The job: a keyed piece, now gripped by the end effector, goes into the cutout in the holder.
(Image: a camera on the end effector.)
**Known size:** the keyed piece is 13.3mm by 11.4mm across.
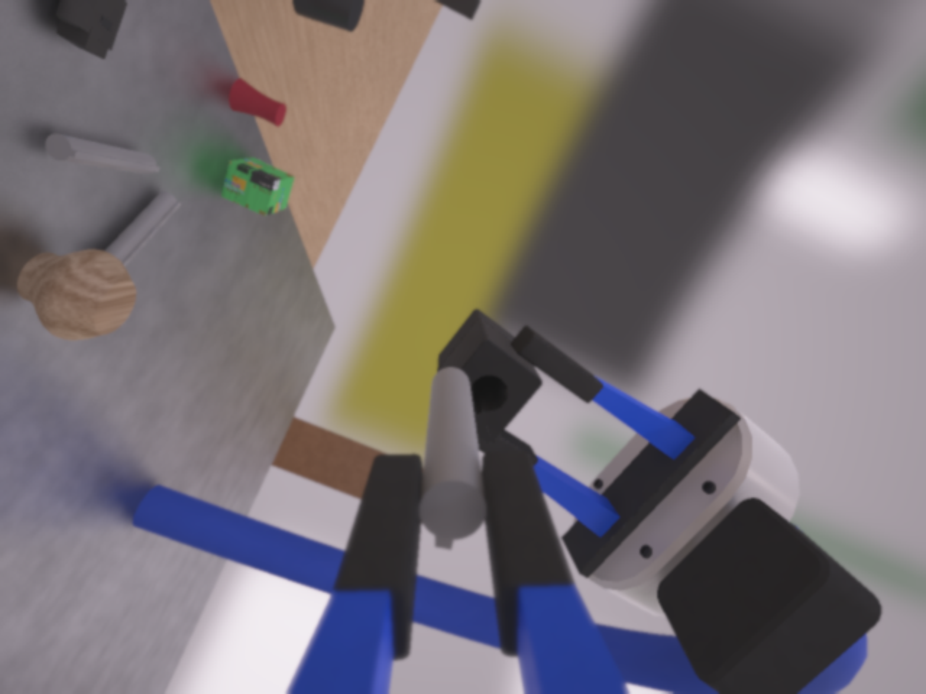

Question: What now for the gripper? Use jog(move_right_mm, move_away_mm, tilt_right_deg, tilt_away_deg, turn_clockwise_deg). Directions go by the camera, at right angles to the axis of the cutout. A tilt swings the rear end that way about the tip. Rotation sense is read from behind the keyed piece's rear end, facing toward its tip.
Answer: jog(11.3, 6.5, 0, 0, 24)
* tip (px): (450, 385)
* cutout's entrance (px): (488, 393)
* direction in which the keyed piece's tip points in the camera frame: [-0.02, -0.24, 0.97]
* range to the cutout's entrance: 15.3 cm
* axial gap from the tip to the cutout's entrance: 0.62 cm
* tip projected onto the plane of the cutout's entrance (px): (450, 379)
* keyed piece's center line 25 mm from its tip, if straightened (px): (451, 418)
